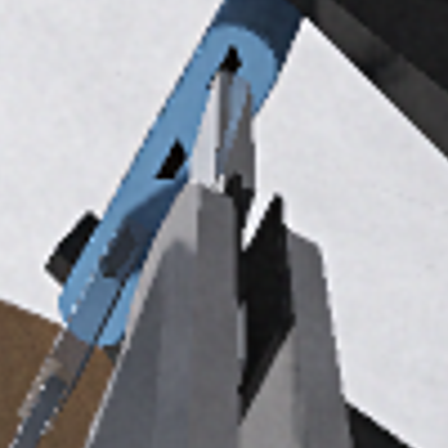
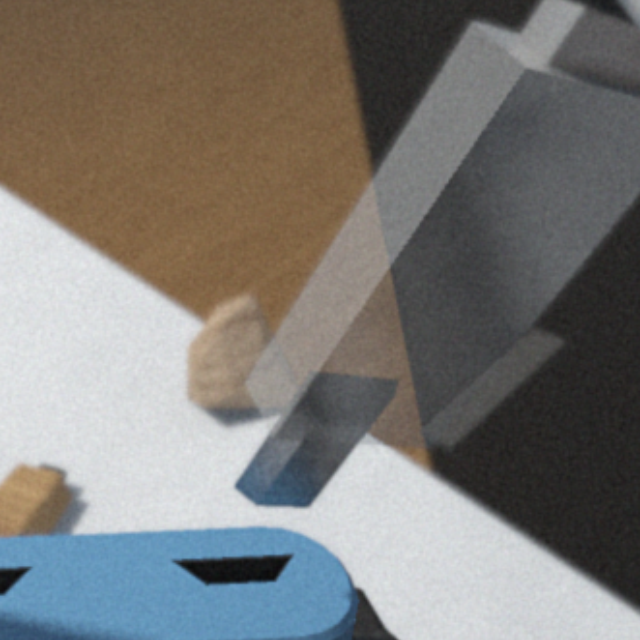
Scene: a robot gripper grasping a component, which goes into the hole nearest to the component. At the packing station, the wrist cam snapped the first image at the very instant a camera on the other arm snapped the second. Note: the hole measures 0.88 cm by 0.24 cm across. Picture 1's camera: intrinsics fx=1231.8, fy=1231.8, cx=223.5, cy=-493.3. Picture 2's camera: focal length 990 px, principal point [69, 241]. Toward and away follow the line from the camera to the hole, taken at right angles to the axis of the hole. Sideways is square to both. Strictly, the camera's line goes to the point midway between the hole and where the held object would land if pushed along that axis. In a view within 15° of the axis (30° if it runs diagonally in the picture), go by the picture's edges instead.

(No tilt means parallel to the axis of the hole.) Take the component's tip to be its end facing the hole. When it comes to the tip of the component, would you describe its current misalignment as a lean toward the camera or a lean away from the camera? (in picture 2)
Away
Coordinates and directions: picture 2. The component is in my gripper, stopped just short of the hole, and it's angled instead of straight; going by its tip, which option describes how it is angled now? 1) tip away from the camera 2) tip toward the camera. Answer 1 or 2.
1
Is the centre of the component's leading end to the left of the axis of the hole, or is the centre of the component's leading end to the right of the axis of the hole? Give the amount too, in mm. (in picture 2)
right, 2 mm
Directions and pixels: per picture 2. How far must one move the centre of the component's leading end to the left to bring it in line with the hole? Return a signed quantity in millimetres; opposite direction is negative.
2
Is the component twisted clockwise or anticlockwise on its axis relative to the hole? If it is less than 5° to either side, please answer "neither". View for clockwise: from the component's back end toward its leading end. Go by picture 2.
anticlockwise
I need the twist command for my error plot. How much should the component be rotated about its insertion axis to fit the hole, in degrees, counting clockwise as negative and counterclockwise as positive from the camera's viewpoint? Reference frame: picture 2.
-11°
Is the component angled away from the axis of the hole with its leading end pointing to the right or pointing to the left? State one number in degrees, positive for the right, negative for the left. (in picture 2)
-21
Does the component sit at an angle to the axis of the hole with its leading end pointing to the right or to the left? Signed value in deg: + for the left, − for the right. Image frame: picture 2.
21
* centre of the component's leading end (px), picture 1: [220, 89]
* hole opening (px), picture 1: [227, 70]
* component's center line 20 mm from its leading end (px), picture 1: [220, 166]
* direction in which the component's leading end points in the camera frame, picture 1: [0.00, 0.00, 1.00]
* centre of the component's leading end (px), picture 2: [278, 498]
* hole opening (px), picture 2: [236, 570]
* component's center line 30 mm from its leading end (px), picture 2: [531, 149]
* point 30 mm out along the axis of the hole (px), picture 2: [279, 192]
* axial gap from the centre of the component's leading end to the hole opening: 7 mm
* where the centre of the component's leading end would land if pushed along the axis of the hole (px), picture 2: [268, 570]
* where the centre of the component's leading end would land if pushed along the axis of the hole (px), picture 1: [235, 60]
